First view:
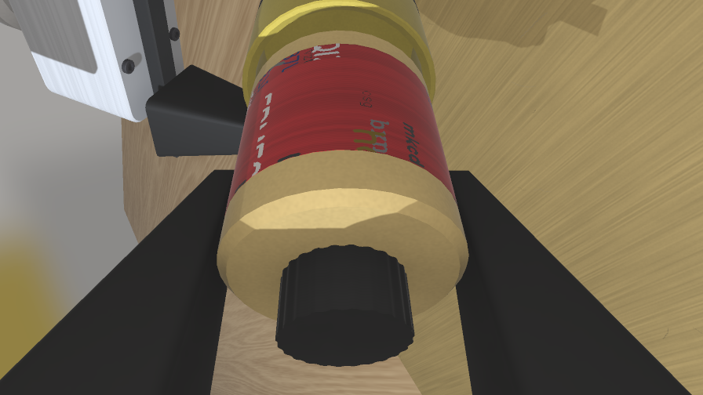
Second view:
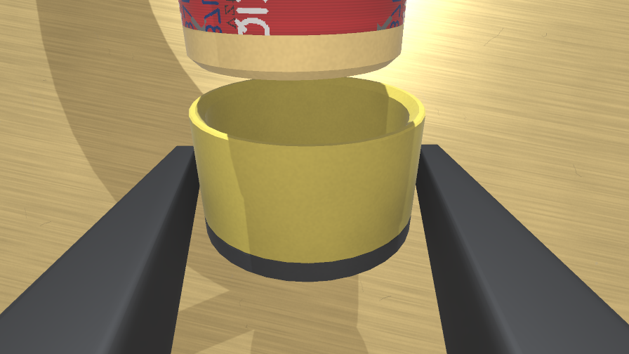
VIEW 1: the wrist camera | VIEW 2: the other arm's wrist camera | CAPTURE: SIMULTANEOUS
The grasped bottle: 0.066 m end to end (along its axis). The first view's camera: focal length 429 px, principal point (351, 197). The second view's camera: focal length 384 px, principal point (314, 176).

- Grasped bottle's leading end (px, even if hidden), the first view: (340, 110)
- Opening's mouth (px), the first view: (339, 95)
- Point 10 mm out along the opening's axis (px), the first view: (340, 116)
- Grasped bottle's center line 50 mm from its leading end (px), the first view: (343, 264)
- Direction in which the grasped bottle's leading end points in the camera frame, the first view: [-0.03, -0.75, 0.66]
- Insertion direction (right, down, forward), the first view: [-0.03, -0.75, 0.66]
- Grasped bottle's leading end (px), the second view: (295, 57)
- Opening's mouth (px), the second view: (307, 101)
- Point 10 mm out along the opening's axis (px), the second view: (307, 59)
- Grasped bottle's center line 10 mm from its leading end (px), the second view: (294, 10)
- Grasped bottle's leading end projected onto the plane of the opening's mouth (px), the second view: (296, 101)
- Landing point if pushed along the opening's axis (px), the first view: (339, 87)

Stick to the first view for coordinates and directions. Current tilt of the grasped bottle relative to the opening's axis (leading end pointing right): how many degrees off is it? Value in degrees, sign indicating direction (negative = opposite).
0.0

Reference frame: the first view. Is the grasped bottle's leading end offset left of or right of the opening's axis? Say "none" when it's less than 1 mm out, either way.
none

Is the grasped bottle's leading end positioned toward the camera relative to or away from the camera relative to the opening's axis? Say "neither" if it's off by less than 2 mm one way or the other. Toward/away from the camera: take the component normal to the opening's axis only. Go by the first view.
Toward

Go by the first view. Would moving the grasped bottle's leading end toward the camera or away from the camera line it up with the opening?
Away

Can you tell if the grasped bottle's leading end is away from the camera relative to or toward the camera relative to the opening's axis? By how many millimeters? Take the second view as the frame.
Toward, 0.3 mm
